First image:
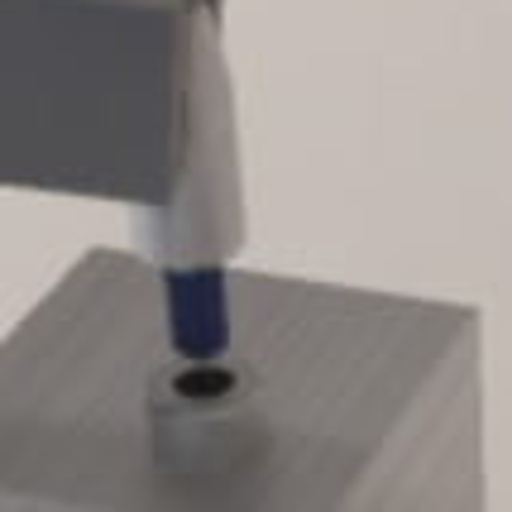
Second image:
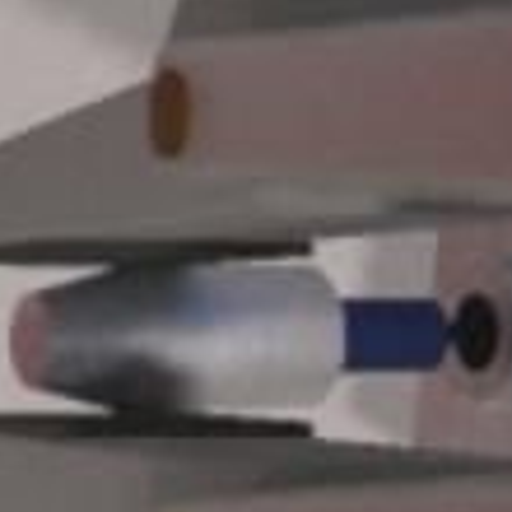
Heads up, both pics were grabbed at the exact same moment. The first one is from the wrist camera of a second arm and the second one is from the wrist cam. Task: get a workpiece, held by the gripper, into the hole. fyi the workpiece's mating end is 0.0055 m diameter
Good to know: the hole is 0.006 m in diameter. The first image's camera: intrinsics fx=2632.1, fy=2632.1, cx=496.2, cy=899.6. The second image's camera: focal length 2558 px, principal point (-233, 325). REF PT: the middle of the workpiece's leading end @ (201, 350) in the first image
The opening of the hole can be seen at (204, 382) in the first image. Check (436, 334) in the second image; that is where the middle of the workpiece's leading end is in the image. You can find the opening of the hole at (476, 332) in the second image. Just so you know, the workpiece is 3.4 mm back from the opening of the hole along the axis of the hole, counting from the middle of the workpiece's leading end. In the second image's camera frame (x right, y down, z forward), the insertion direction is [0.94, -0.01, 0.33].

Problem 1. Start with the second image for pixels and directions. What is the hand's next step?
It's lined up and straight, so push it straight in.
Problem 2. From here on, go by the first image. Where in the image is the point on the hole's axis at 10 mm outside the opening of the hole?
(193, 285)
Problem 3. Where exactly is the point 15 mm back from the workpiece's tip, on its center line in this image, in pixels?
(185, 199)
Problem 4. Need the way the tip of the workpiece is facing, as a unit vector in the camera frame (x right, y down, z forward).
[0.02, 0.74, 0.67]
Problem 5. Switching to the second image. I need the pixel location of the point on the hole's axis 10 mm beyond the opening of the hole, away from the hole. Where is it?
(359, 334)
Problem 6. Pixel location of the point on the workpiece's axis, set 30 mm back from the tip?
(68, 340)
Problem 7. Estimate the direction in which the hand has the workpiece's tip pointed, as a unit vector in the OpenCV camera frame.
[0.94, -0.01, 0.33]
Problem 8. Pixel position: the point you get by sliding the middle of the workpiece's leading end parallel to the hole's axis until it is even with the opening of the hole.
(475, 333)
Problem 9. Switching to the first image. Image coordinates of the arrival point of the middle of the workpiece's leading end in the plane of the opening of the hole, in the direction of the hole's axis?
(205, 382)
